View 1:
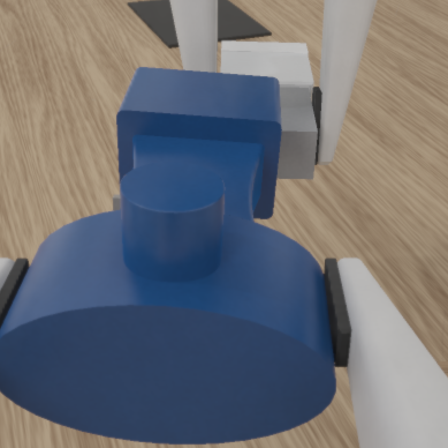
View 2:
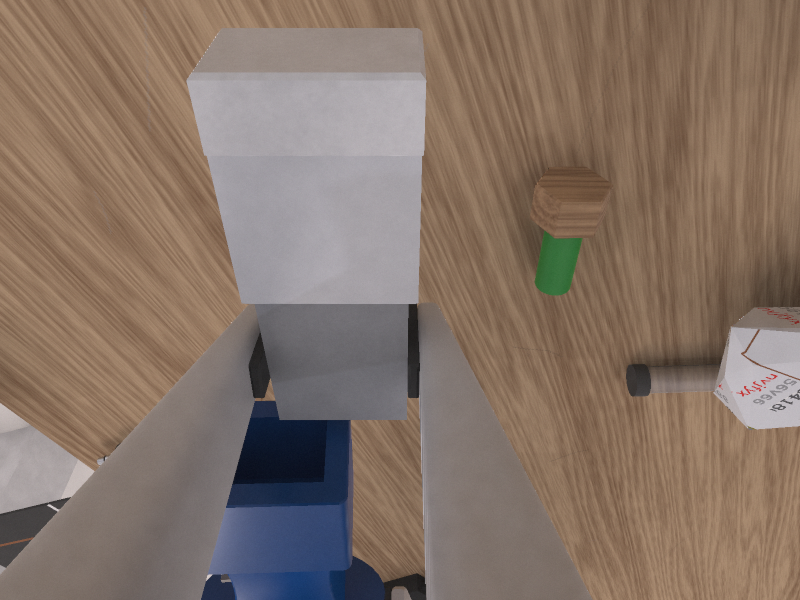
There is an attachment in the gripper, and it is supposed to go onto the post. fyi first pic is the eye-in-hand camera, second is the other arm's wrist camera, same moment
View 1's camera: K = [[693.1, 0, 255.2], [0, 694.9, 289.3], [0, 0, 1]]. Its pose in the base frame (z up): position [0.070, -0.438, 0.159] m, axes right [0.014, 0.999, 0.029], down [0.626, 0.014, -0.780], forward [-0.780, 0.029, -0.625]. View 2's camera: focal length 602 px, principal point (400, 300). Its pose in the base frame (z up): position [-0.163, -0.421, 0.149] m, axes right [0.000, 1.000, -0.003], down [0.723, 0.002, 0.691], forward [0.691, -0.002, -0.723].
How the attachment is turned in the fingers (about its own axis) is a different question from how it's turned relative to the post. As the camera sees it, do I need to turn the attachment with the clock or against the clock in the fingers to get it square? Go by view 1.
against
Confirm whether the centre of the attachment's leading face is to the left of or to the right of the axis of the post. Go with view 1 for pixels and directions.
Left
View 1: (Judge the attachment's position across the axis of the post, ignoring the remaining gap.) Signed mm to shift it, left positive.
-14 mm
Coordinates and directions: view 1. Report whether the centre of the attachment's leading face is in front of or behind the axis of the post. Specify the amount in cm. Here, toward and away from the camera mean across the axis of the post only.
In front, 1.0 cm
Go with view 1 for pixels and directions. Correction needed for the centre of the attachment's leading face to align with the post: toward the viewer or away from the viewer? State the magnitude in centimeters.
Away, 1.0 cm
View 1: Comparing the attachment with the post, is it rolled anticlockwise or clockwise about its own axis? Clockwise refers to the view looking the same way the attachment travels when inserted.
Clockwise
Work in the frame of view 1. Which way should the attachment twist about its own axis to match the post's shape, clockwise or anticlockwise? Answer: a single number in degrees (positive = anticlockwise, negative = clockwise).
2
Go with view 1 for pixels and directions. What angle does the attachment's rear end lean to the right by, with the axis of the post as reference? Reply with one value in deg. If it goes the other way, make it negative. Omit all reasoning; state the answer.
-1
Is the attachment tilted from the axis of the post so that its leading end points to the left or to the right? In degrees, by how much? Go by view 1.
Right, 1°
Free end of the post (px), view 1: (269, 155)
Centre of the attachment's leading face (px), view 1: (206, 118)
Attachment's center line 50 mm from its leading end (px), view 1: (186, 240)
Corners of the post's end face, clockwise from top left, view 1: (222, 129), (317, 131), (313, 179), (222, 177)
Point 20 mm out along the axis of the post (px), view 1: (271, 197)
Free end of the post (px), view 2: (345, 392)
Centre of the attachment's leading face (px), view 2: (258, 448)
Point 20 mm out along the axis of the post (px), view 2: (351, 456)
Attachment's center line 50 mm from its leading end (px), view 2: (287, 577)
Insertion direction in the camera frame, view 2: [0.00, -0.75, -0.67]
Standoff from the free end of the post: 0.3 cm
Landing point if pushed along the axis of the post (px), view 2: (255, 438)
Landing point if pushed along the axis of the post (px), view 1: (206, 113)
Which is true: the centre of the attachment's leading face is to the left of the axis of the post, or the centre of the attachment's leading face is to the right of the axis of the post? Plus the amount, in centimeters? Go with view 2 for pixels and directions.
Left, 1.7 cm
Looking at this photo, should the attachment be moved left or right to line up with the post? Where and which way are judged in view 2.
It should be moved right.
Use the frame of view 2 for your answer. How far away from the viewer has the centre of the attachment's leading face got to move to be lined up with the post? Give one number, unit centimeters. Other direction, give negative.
0.6
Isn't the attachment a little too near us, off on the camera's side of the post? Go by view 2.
Yes
